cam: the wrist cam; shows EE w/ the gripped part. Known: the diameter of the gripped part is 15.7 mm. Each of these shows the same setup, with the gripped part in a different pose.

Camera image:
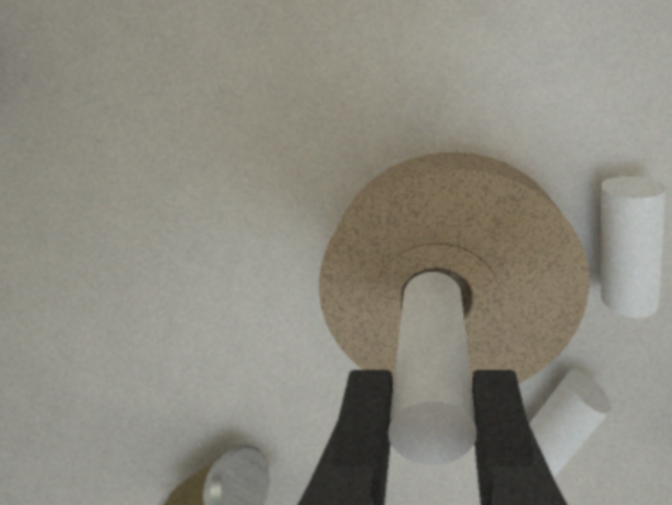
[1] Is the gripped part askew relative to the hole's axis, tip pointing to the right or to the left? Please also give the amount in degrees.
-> 0°
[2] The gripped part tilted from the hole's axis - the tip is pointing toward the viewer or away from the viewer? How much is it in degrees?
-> 0°
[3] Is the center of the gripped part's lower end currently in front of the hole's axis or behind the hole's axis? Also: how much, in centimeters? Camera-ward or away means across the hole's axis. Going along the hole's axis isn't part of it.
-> 0.15 cm in front
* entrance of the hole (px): (437,300)
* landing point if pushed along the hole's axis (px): (432,295)

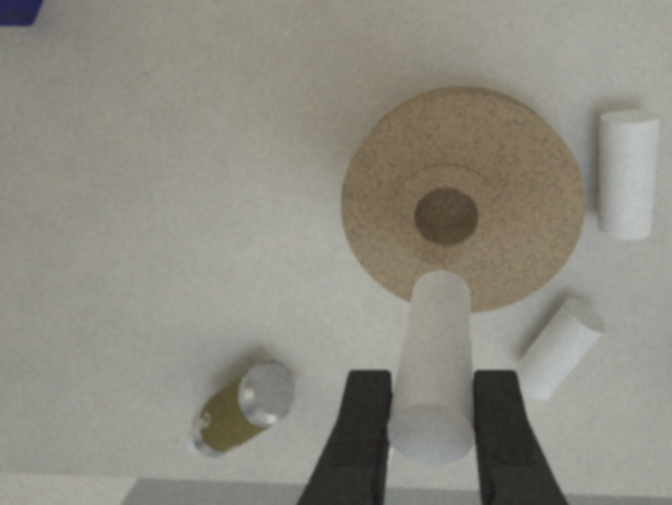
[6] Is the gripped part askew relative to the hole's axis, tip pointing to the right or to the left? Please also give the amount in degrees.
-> 2° right
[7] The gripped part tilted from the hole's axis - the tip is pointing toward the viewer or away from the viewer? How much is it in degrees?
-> 1° away
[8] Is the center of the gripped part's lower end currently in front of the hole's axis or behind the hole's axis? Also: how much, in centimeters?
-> 1.37 cm behind
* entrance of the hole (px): (446,218)
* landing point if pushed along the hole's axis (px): (442,256)

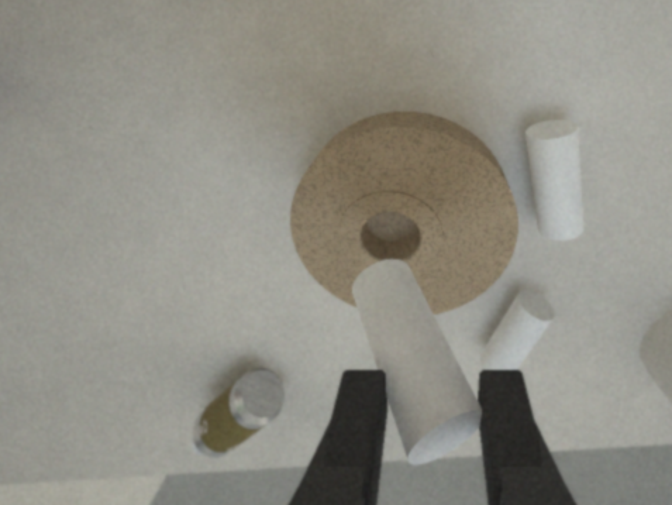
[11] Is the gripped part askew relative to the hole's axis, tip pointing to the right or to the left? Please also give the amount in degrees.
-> 26° left
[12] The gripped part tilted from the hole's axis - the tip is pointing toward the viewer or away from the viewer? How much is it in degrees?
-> 5° toward
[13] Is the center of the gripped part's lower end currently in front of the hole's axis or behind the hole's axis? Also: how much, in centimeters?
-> 0.56 cm in front
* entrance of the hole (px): (390,238)
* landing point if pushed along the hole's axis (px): (391,223)

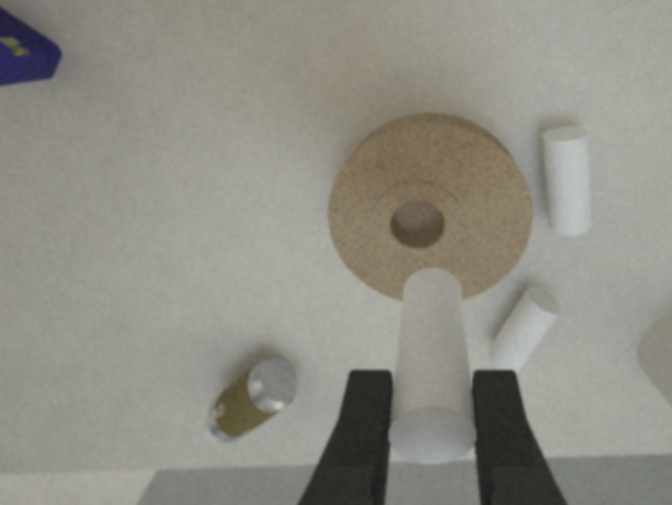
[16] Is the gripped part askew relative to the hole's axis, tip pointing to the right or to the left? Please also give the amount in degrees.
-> 0°
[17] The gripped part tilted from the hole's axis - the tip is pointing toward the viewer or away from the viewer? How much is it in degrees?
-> 0°
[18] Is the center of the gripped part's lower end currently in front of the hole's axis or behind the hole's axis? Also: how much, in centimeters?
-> 0.08 cm in front
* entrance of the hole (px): (417,225)
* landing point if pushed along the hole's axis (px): (432,224)
